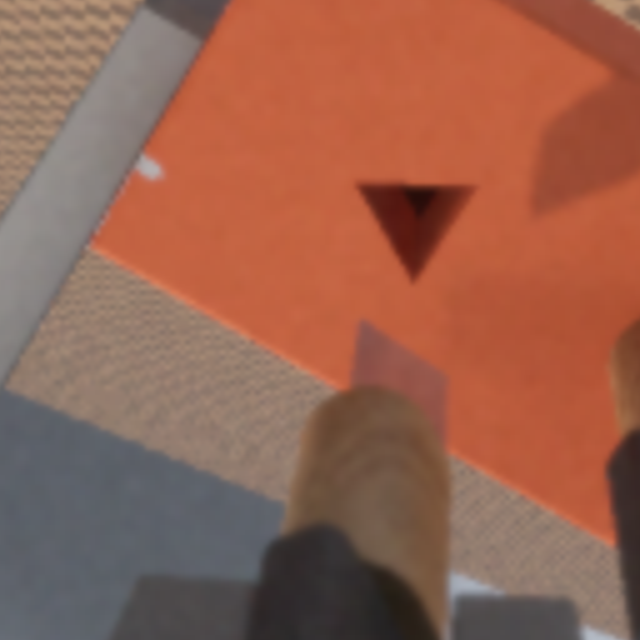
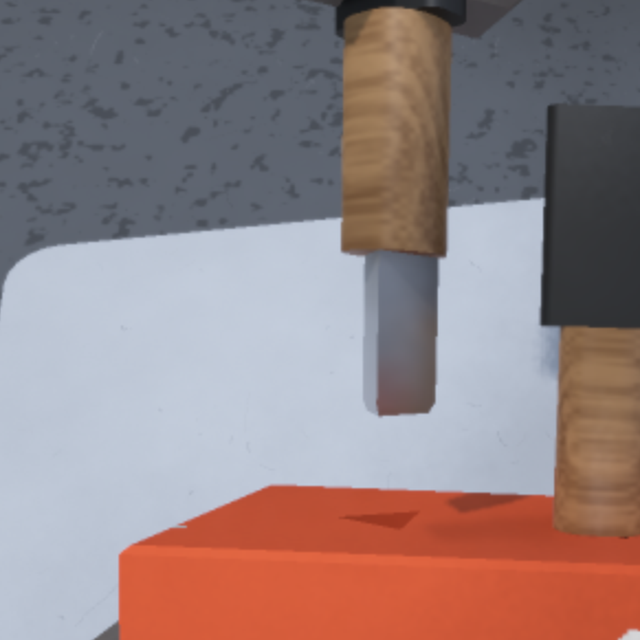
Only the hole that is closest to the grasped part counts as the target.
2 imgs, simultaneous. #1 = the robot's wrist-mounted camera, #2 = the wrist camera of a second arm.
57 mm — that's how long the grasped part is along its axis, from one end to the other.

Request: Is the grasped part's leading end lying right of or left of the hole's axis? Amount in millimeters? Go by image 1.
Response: left, 1.0 mm

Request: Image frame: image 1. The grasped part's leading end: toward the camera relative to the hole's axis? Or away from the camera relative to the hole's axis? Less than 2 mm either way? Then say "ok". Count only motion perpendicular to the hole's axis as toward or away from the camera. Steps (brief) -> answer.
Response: Image 1: tip at [386, 364], hole at [415, 218]
Image 2: tip at [391, 413], hole at [386, 518]
Let g be the gap along the axis, d the offset away from image 1's camera, and s the offset to the right in image 1
s ≈ -1.0 mm
In image 1 it looks 9.9 mm out along the axis: 0.32 g + 0.95 d + 0.01 s = 9.9
In image 2 it looks 9.9 mm out along the axis: 0.98 g - 0.21 d + 0.04 s = 9.9
Solving: g = 11.5 mm, d = 6.5 mm
=> away

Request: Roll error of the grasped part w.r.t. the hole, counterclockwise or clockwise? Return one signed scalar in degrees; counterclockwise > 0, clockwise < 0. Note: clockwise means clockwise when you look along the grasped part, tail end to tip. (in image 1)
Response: -34
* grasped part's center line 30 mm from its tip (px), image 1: [361, 592]
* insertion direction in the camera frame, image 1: [0.05, -0.31, 0.95]
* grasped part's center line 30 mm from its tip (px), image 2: [397, 87]
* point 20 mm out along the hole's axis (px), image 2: [389, 324]
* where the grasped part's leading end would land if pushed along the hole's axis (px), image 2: [389, 533]
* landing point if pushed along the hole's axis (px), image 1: [393, 301]
